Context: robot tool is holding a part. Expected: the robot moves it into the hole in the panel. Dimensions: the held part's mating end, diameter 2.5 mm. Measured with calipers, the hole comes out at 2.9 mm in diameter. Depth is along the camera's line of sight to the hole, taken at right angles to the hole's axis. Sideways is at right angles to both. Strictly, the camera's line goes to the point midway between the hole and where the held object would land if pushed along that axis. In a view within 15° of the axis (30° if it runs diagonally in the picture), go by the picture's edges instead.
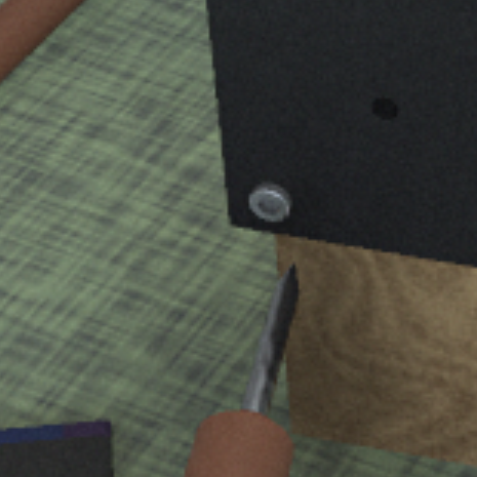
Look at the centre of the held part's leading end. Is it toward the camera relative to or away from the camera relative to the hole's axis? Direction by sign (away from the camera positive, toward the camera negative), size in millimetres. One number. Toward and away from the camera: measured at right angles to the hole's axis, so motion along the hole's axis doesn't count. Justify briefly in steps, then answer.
Tip at (293, 264), hole at (384, 108)
Gap along the axis ≈ 29.3 mm
Pushed straight in, it lands at (375, 81)
Its miss has a component of 20.9 px toward the camera
Scale that way ≈ 7.24 px/mm
Offset = 20.9 / 7.24 = 2.9 mm
=> -2.9

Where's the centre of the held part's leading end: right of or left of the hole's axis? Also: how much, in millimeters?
left, 2.0 mm

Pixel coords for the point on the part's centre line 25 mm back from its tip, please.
(240, 462)

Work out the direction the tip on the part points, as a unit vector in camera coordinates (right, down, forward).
[0.07, -0.73, 0.68]

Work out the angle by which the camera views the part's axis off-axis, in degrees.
45 degrees

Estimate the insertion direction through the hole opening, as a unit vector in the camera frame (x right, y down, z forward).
[0.17, -0.70, 0.70]

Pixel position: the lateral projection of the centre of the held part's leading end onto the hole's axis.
(305, 292)
